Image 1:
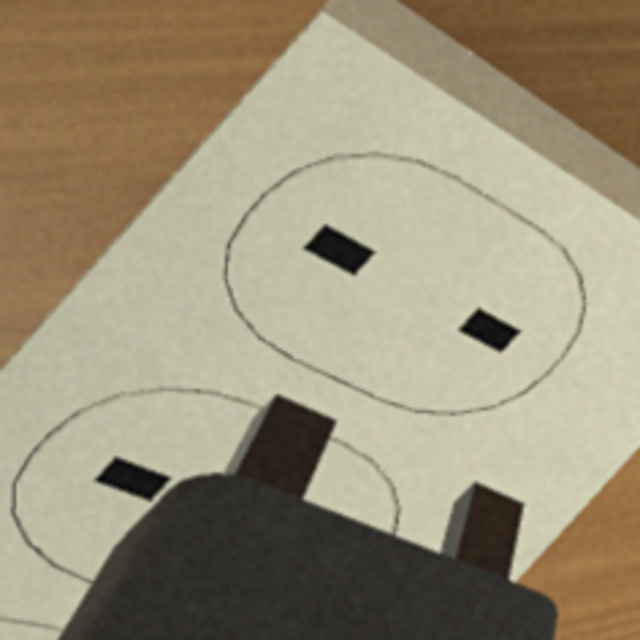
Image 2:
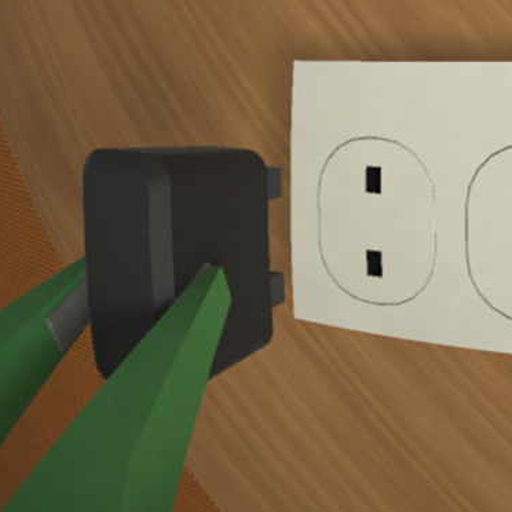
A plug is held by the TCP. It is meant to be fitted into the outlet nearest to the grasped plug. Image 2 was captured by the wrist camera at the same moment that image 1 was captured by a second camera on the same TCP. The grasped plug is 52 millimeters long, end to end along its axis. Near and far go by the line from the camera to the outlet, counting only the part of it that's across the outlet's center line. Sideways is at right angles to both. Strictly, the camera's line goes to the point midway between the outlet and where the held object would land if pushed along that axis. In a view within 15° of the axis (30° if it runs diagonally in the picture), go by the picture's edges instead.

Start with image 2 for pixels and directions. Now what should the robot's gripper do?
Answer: Tilt the plug's back end 3° toward the top of the picture and 11° to the far side, pivoting on its tip. Shift the plug 1.9 mm toward the bottom of the picture and 0.9 mm to the far side. Then guide it straight in.
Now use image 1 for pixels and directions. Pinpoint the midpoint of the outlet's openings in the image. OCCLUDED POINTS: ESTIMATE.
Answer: (418, 292)
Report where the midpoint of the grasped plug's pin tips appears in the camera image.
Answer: (399, 459)
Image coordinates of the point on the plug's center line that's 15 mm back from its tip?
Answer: (364, 558)
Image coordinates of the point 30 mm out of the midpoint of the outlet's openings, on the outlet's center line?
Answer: (395, 395)
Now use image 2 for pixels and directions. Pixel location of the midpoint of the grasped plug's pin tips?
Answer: (274, 234)
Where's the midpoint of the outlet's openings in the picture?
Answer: (373, 222)
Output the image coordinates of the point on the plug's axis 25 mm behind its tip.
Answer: (213, 252)
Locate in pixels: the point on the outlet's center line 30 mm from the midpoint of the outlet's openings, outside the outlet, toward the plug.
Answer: (307, 236)
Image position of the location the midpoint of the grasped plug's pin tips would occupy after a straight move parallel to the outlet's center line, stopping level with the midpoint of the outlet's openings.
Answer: (374, 214)
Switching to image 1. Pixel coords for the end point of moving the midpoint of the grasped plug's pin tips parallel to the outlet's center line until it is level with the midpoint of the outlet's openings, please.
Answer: (430, 301)
